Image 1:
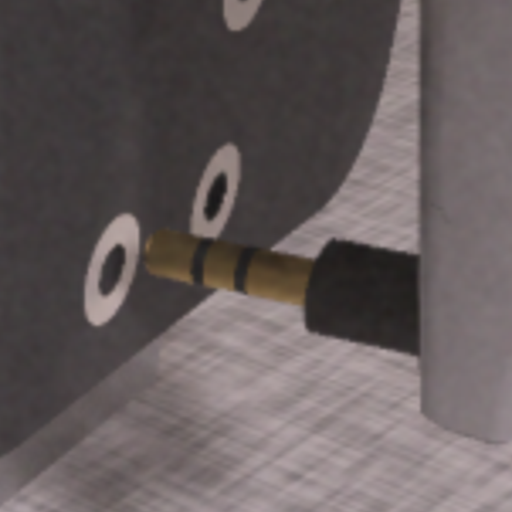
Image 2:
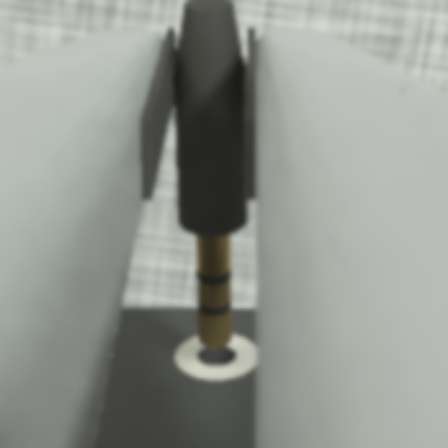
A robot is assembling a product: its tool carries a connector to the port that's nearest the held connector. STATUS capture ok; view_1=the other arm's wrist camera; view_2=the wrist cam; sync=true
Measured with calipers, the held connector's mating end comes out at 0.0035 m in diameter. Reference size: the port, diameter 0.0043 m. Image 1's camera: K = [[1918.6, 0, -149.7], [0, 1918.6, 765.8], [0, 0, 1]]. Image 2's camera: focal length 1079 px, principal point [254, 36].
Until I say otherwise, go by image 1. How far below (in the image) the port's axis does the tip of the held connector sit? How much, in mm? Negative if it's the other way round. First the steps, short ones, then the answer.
Leading end at [151, 250], port at [111, 270]
Gap along the axis ≈ 3.1 mm
Pushed straight in, it lands at [115, 239]
Its miss has a component of 30.1 px toward the top of the picture
Scale that way ≈ 13.42 px/mm
Offset = 30.1 / 13.42 = 2.2 mm
=> -2.2
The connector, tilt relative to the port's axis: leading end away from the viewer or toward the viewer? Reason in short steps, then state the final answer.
If it were straight, the connector would be seen about 68° from end-on
It's seen about 66° from end-on
Its tail end leans 68 - 66 = 2° toward the viewer, so its leading end points away from the viewer
=> Away
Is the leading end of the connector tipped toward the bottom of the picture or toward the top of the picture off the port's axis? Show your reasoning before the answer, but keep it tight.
Leading end at [151, 250]
20 mm back along its center line: [401, 302]
If it were straight, that would be at [398, 322]
The difference has a component of 20.0 px toward the top of the picture
At about 14.58 px/mm, that's 20.0 / 14.58 = 1.4 mm
Its tail end leans asin(1.4 / 20) = 4° that way, so its leading end points toward the bottom of the picture
=> Down
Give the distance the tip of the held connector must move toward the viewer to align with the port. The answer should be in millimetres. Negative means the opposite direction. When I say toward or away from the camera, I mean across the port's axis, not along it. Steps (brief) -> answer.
Image 1: leading end at [151, 250], port at [111, 270]
Image 2: leading end at [215, 342], port at [217, 355]
Let g be the gap along the axis, d the offset away from image 1's camera, and s the offset downward in image 1
s ≈ -2.2 mm
In image 1 it looks 2.4 mm out along the axis: 0.92 g + 0.4 d = 2.4
In image 2 it looks -0.2 mm across the axis (right is positive): -0.87 d + 0.49 s = -0.2
Solving: g = 3.0 mm, d = -1.0 mm
=> -1.0
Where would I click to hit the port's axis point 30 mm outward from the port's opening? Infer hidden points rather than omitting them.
[481, 380]
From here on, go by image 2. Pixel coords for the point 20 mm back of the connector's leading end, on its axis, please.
[211, 163]
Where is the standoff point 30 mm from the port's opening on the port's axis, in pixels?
[214, 80]
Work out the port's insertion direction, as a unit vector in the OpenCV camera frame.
[0.00, 0.96, 0.27]
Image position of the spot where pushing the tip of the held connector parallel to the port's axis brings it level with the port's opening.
[215, 369]
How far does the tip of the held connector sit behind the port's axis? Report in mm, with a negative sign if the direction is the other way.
-2.5
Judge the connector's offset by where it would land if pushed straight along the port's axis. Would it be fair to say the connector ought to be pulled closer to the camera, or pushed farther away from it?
pushed
